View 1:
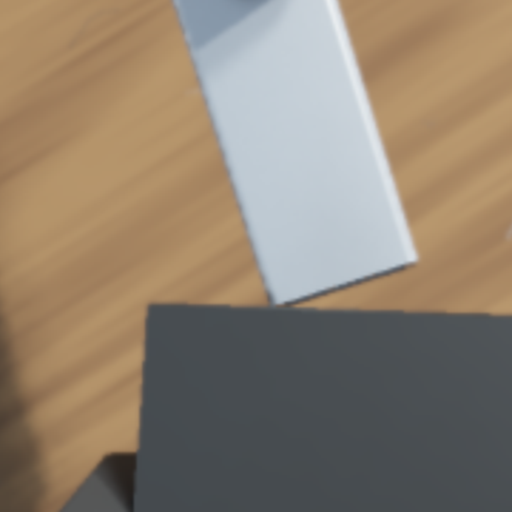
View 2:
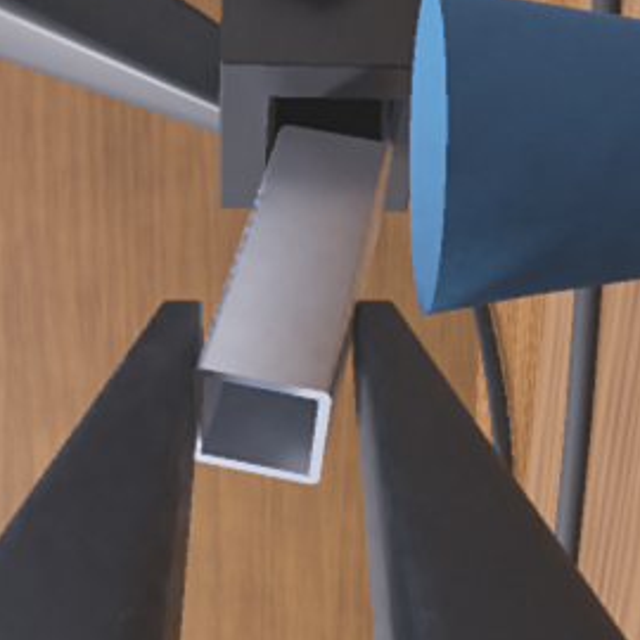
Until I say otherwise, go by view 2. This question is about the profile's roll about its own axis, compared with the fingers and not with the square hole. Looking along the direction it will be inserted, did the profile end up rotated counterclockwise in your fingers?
No

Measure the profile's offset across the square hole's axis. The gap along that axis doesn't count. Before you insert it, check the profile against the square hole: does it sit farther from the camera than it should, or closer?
Farther

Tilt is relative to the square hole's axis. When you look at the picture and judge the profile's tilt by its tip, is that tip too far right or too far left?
The tip is too far right.

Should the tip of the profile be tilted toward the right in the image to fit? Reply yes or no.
no

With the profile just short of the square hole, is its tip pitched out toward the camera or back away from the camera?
Back away from the camera

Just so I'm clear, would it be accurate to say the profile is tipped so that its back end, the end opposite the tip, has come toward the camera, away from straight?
Yes

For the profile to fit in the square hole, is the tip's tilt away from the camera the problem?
Yes
